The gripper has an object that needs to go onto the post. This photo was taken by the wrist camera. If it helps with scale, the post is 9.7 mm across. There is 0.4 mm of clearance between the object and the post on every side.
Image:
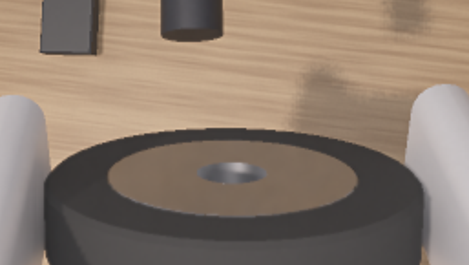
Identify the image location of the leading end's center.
[231, 172]
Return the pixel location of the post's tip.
[192, 35]
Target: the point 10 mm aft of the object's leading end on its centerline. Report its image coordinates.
[231, 236]
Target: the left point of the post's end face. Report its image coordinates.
[161, 36]
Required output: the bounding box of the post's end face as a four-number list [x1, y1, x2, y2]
[161, 27, 223, 42]
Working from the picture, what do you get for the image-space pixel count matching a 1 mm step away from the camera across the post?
1.5
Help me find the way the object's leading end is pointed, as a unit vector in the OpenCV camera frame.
[0.00, -0.99, -0.16]
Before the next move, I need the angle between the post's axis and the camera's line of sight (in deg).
77
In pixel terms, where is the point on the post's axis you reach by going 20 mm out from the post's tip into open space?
[196, 165]
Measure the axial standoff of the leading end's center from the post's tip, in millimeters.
21.2
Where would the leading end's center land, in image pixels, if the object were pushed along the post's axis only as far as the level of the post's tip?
[226, 34]
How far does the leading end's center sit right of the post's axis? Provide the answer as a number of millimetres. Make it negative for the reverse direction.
5.3
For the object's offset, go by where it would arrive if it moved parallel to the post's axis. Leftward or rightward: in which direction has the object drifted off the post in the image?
Rightward
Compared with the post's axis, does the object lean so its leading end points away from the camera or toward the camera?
Toward
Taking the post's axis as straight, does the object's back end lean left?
Yes
